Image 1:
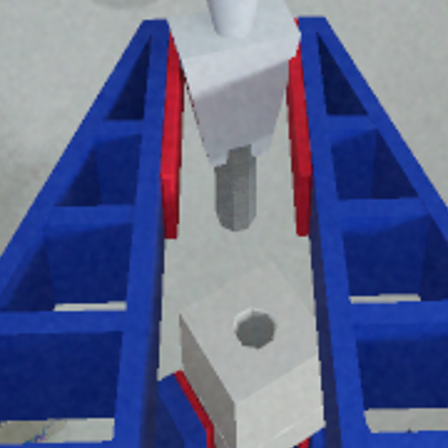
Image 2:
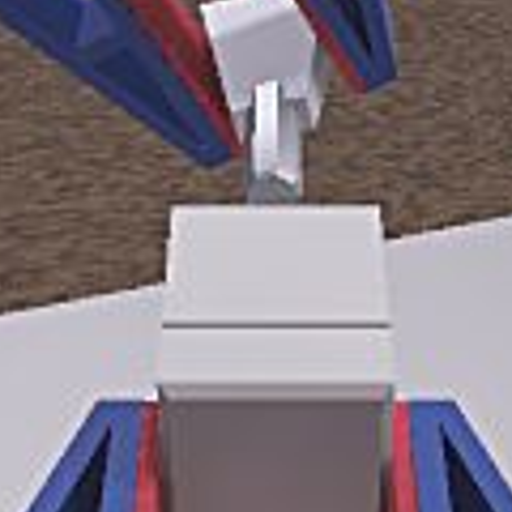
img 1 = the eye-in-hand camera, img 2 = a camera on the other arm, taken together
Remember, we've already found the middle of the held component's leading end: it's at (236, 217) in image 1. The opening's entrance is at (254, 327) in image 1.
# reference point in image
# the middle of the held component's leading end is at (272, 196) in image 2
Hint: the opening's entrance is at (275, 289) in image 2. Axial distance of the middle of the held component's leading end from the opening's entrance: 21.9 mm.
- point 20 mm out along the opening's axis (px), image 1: (254, 247)
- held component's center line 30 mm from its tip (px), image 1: (234, 71)
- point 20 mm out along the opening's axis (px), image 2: (275, 166)
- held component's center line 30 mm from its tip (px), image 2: (273, 51)
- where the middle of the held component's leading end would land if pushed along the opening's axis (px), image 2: (272, 331)
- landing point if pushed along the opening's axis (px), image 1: (237, 305)
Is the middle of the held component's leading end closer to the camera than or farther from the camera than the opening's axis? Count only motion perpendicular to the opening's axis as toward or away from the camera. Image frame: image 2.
farther
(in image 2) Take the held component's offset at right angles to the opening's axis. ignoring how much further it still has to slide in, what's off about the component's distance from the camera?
it's too far
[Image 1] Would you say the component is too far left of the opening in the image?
Yes
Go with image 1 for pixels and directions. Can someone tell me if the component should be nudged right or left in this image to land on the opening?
It should be nudged right.
